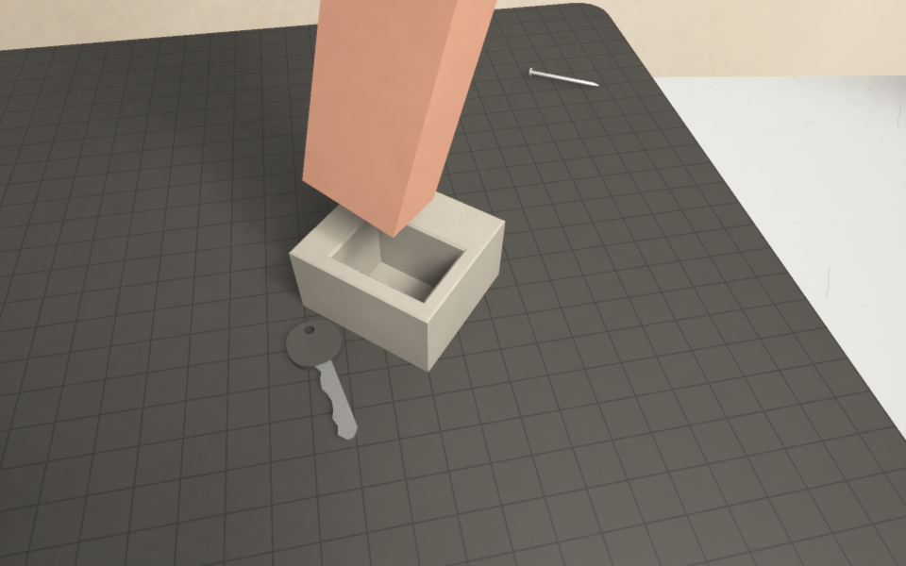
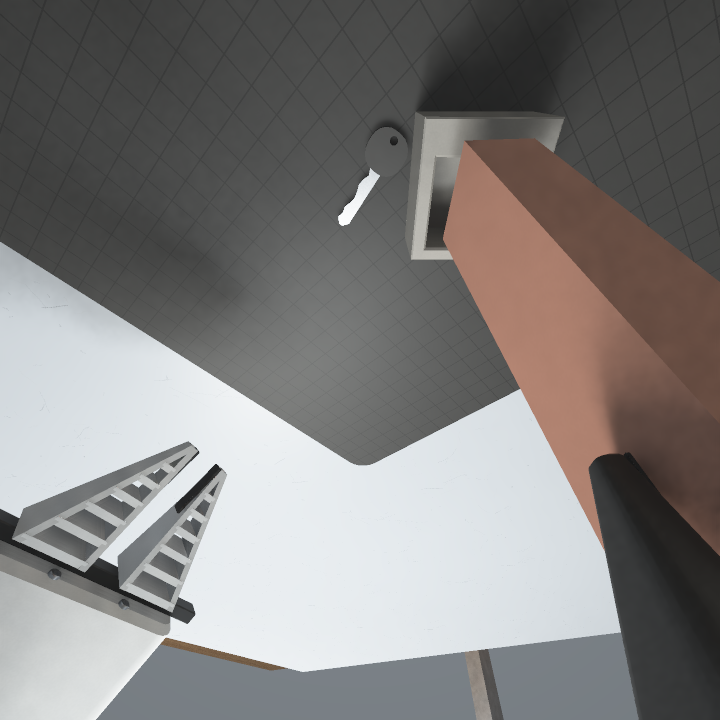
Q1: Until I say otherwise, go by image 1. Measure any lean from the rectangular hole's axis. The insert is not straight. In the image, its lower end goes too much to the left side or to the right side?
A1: left
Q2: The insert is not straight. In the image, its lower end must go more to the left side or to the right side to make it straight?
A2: right
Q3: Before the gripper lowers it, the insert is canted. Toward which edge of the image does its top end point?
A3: Right
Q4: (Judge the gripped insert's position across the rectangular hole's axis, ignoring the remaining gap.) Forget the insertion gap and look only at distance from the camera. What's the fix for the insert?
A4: Move it toward the camera.
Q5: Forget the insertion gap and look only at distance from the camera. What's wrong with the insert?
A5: Too far from the camera.
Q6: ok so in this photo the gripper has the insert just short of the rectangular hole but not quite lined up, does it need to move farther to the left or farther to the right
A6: farther to the right
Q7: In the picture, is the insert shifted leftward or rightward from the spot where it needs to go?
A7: It's shifted leftward.
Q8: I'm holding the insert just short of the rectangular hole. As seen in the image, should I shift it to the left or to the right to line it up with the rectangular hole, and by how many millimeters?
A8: To the right, 8 mm
